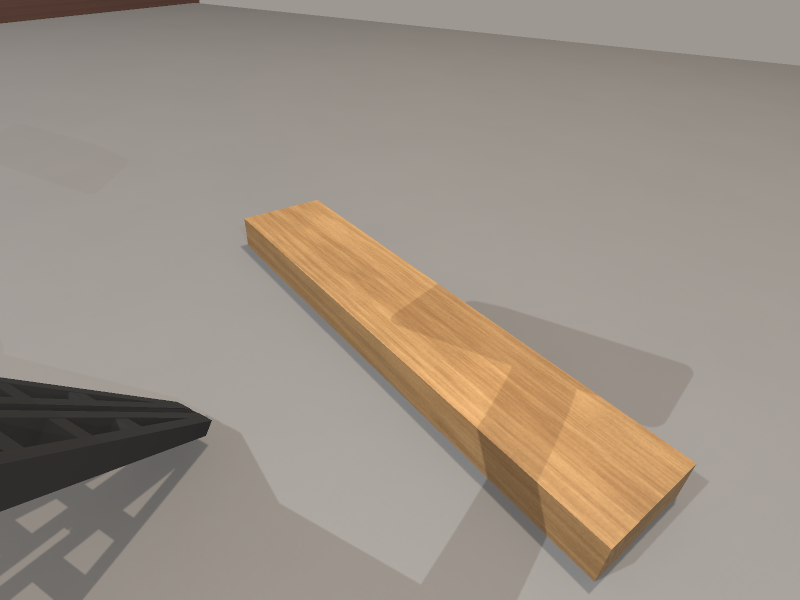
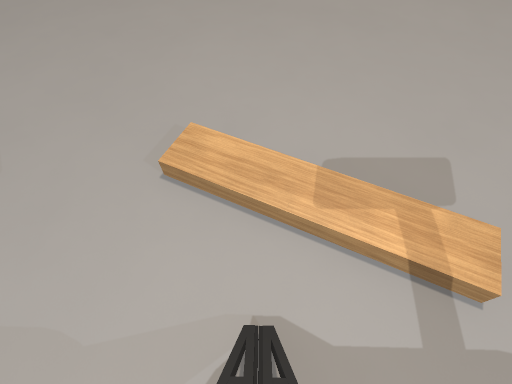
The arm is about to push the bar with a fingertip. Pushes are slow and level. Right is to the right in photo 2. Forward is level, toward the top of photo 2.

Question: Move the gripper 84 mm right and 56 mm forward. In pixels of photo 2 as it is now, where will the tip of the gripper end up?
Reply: (414, 213)

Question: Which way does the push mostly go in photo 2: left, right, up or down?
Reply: right

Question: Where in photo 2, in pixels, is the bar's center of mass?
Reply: (313, 198)

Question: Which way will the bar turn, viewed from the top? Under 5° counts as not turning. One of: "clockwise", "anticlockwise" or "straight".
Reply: anticlockwise

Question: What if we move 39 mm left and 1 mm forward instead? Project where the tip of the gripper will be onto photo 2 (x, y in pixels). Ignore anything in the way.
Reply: (168, 327)

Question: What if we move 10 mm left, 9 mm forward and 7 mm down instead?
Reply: (236, 310)

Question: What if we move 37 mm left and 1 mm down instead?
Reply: (172, 330)

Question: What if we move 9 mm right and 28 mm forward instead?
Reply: (277, 266)
